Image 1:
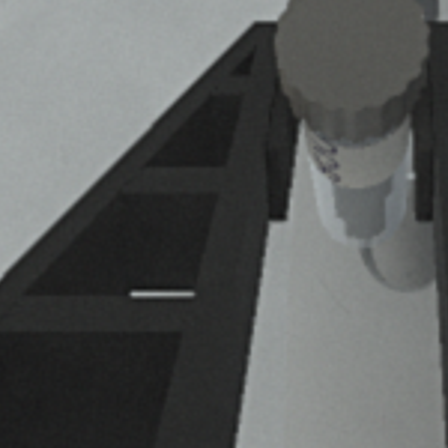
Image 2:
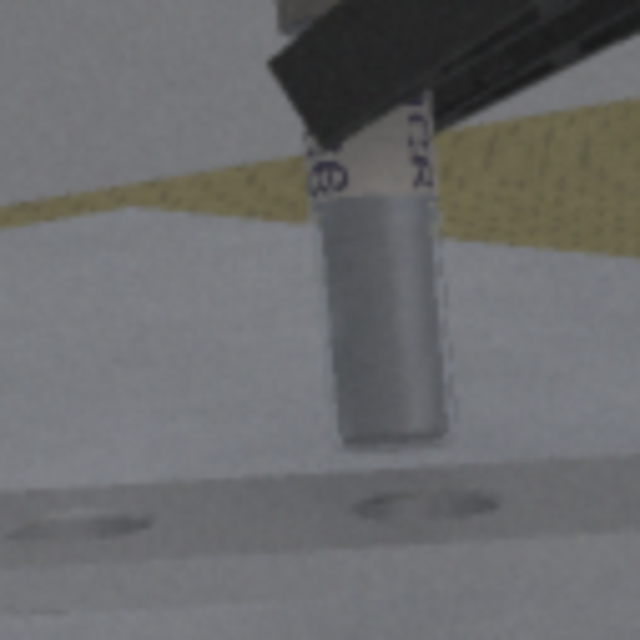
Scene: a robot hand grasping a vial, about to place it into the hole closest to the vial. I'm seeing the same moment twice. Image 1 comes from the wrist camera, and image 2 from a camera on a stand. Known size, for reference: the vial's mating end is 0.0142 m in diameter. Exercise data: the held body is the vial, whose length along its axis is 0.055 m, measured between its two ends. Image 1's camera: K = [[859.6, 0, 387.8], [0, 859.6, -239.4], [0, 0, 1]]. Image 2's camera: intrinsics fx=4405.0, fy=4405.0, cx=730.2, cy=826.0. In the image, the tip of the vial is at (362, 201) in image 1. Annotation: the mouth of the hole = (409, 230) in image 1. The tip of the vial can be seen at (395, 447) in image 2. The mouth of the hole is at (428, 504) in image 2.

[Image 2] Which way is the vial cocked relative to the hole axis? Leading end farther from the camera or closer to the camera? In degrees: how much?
16° closer
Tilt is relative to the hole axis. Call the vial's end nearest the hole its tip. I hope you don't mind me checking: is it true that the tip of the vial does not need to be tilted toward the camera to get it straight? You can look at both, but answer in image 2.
Yes
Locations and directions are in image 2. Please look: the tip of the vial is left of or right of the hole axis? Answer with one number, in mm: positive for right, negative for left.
-3.2
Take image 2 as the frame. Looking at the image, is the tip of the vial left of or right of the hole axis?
Left
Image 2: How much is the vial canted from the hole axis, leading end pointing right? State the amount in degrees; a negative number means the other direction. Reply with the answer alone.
1
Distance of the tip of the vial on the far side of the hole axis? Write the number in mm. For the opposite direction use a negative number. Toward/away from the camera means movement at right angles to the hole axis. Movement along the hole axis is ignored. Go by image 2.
-5.6
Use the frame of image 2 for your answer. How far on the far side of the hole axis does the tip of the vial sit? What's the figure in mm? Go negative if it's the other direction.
-5.6
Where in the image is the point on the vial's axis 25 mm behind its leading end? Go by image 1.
(358, 139)
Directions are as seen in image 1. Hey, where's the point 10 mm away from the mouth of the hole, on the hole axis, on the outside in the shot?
(393, 213)
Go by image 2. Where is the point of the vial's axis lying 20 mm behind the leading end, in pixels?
(379, 267)
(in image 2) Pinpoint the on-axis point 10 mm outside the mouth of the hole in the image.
(422, 417)
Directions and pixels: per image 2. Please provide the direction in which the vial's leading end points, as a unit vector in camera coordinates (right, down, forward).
[0.09, 1.00, 0.01]
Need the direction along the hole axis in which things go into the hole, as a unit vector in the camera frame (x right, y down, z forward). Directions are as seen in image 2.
[0.05, 0.96, 0.28]
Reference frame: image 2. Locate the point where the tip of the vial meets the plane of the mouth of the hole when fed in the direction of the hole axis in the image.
(400, 517)
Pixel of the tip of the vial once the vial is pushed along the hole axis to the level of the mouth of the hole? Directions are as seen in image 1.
(375, 215)
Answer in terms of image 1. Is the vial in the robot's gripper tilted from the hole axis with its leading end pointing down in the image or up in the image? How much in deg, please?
2° down
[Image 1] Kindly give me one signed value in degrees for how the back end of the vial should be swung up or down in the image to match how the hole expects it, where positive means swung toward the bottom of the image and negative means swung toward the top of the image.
+2°
